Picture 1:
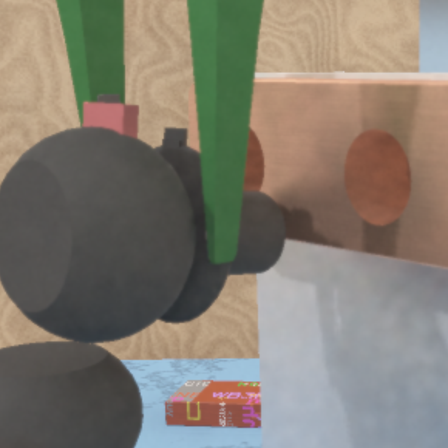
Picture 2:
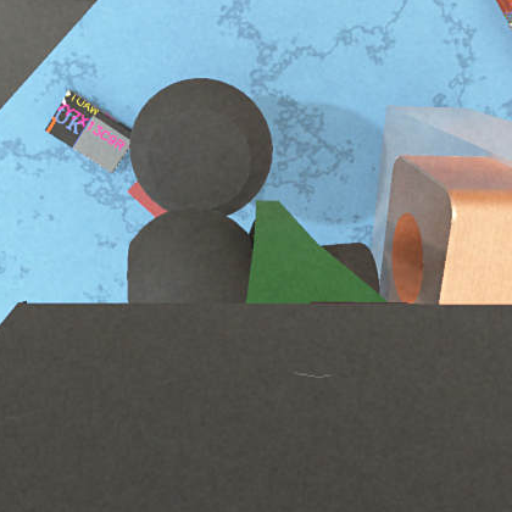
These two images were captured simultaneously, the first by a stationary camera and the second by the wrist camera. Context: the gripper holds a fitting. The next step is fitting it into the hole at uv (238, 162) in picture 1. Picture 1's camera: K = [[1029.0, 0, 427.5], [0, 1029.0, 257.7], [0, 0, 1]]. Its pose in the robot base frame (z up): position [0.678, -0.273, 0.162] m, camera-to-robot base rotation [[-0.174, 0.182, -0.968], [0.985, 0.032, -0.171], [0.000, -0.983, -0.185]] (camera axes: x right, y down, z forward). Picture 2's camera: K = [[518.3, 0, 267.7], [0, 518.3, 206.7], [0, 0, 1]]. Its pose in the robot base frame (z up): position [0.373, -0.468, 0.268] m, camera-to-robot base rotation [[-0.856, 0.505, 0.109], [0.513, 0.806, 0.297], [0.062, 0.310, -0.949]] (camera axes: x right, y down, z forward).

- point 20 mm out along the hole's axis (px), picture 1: (185, 167)
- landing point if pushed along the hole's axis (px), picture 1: (272, 230)

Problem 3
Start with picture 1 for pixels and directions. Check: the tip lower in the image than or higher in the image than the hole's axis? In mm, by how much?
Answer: 22.5 mm lower

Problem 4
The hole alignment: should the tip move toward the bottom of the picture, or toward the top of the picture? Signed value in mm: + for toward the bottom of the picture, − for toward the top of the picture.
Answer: -22.5
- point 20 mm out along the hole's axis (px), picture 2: (338, 258)

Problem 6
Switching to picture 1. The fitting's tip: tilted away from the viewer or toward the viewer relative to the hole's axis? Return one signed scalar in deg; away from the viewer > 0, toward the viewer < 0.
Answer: 4.2

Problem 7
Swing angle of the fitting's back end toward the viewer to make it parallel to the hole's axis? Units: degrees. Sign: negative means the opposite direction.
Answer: -4.2
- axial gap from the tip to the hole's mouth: 5.4 mm
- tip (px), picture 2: (366, 279)
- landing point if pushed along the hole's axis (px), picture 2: (381, 279)
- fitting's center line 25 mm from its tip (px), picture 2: (294, 286)

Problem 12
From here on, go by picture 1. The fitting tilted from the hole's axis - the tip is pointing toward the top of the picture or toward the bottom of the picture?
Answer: down
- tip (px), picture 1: (259, 232)
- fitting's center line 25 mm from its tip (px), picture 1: (193, 233)
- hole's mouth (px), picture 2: (406, 258)

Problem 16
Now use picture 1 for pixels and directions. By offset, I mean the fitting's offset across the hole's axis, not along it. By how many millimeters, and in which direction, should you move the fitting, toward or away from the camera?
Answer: 13.3 mm away from the camera

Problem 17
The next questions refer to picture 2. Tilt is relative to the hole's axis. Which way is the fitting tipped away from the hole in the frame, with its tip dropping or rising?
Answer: rising

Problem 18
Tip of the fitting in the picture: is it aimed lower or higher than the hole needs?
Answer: higher
